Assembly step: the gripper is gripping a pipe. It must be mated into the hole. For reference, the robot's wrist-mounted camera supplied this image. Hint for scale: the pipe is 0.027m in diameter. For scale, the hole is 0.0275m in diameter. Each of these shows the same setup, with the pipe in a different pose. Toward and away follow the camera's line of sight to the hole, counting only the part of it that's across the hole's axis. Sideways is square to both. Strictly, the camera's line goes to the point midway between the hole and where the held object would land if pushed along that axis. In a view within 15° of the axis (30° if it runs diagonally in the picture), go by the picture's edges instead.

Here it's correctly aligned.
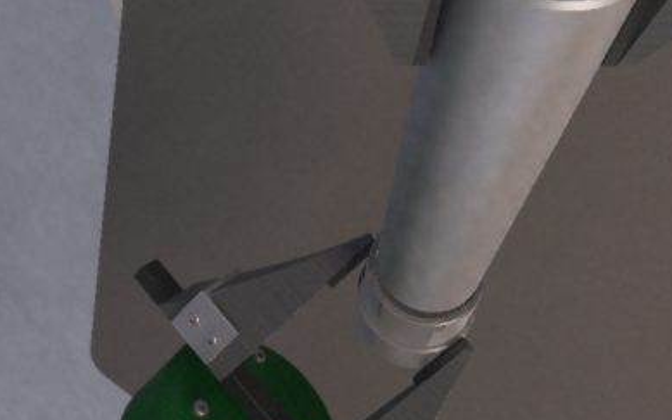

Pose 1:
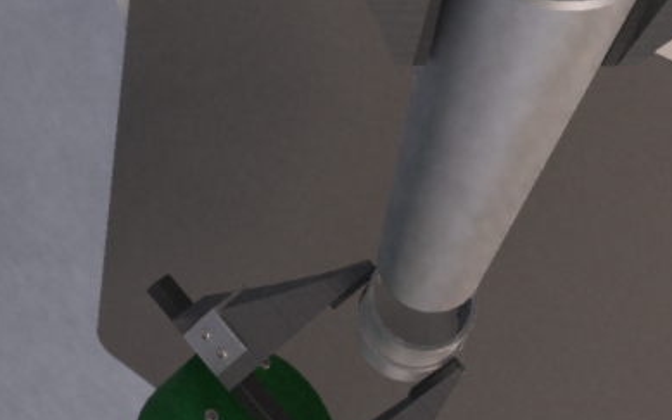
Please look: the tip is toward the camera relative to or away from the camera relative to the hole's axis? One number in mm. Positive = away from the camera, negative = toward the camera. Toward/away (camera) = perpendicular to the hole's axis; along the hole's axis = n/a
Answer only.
1.5
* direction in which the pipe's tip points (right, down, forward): [-0.01, 0.52, 0.86]
